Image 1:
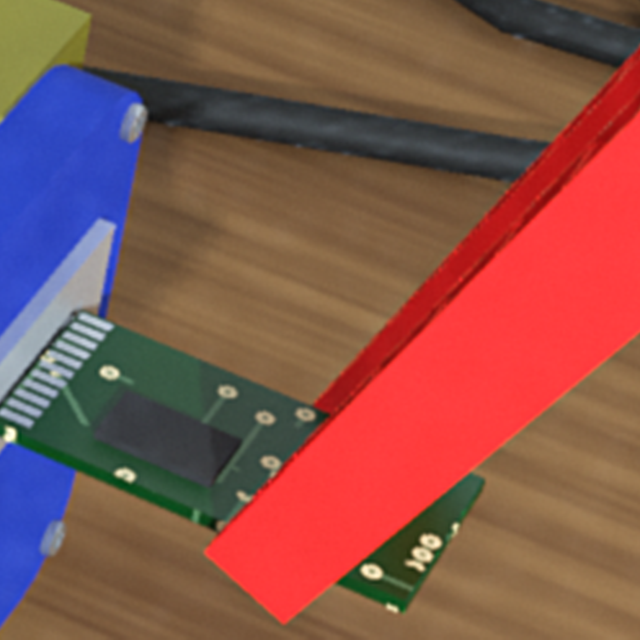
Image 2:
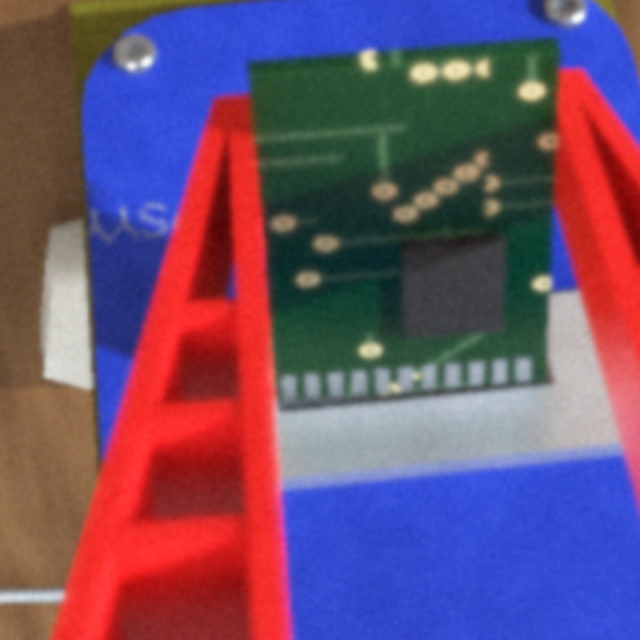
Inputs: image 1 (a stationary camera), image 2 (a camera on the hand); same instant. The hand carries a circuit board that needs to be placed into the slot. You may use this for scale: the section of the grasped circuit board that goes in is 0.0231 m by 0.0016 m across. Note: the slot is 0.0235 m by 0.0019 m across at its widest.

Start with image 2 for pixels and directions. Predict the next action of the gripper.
Roll the circuit board 2° counterclockwise, as seen from its tail end. Then slide it straight in.

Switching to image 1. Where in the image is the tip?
[34, 368]

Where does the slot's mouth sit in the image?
[32, 368]

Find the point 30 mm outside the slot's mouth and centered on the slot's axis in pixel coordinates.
[301, 485]

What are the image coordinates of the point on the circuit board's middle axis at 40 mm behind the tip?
[397, 524]

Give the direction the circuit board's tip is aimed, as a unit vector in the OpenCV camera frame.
[-0.85, -0.32, 0.42]

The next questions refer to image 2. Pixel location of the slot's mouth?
[411, 384]

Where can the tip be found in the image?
[410, 383]

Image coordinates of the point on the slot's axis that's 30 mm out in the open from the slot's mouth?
[408, 177]

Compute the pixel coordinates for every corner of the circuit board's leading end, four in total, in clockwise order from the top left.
[275, 385], [543, 365], [546, 382], [277, 402]

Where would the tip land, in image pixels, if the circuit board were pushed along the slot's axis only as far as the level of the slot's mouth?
[410, 385]

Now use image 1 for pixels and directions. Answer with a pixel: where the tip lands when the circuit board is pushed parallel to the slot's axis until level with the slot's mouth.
[32, 368]
